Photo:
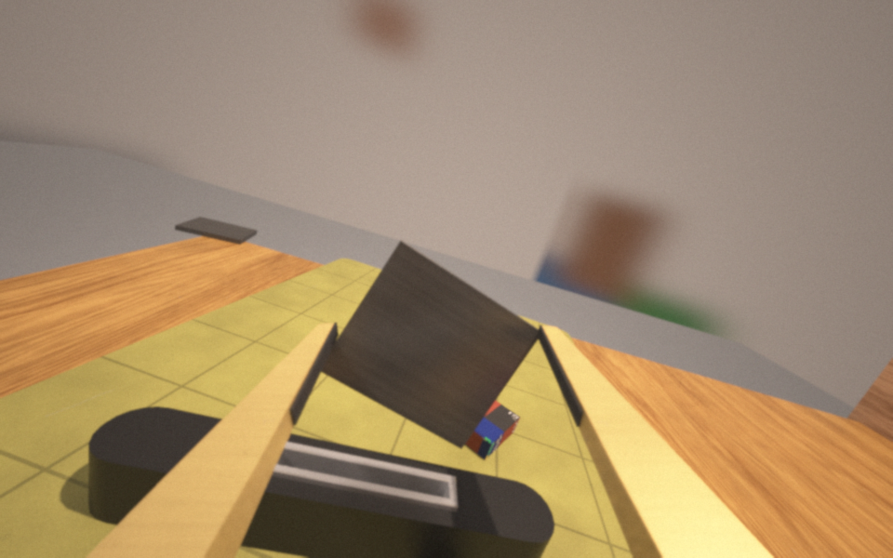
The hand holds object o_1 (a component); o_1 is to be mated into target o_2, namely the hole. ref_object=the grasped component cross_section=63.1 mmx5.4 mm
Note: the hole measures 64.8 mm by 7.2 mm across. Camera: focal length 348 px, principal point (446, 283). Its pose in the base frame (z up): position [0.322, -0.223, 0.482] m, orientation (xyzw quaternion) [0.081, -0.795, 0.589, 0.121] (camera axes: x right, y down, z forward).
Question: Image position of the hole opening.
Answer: (363, 471)
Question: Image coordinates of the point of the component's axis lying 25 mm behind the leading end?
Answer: (428, 354)
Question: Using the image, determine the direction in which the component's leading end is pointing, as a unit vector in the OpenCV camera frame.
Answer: [-0.55, 0.83, 0.08]
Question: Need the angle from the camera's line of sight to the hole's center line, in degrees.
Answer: 44
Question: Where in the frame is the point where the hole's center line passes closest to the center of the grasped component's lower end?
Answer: (375, 430)
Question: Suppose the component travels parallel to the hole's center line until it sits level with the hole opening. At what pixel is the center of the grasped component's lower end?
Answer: (381, 446)
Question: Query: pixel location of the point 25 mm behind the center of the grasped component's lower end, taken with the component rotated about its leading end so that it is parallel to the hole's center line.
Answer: (409, 351)
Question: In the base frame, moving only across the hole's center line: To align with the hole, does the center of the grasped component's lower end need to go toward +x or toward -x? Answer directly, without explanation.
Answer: +x
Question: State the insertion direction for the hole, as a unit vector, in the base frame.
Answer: [0.00, 0.00, -1.00]
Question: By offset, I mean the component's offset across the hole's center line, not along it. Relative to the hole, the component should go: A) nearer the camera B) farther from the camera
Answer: A
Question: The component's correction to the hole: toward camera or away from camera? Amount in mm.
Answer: Toward camera, 13.7 mm.
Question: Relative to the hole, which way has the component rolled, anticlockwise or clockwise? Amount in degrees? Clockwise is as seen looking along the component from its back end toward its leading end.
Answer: 0°
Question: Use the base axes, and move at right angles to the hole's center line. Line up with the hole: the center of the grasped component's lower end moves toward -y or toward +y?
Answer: +y
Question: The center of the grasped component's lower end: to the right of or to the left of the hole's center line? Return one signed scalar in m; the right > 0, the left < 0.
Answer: 0.0038
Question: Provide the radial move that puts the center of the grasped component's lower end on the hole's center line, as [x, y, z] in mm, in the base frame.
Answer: [4.3, 13.6, 0.0]
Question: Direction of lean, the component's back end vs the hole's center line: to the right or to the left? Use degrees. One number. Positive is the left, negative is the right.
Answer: -17
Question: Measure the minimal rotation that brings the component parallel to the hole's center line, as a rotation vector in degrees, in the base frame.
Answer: [-9, 17, 0]
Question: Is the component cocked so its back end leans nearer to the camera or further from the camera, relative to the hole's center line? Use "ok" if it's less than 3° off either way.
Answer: further
